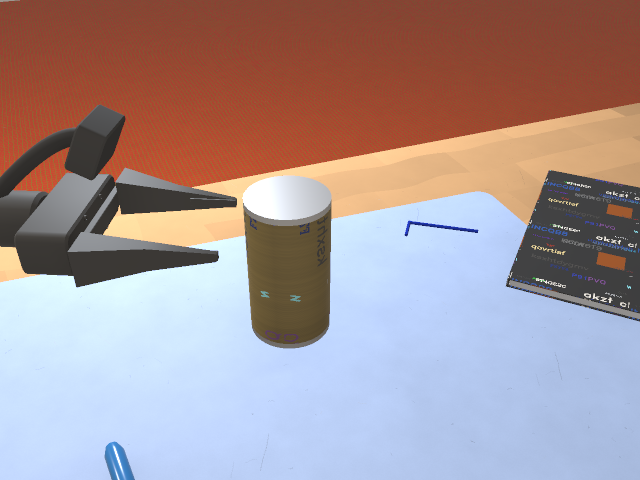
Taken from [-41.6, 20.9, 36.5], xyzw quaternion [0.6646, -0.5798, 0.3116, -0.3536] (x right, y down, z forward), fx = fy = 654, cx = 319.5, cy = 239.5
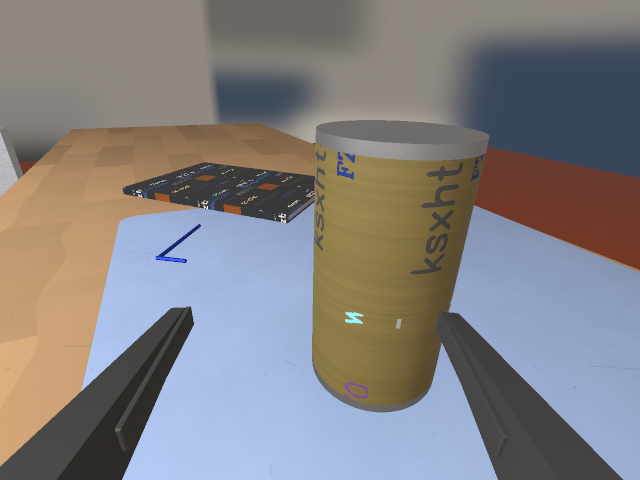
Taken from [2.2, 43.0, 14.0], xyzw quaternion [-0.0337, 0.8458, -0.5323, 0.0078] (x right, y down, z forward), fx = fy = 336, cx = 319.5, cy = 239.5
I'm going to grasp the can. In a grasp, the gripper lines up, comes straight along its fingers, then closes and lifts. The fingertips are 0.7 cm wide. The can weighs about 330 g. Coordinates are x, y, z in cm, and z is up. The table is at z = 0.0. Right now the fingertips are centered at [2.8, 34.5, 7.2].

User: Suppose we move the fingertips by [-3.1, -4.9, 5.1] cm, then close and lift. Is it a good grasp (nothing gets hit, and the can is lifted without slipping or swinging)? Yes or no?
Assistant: Yes
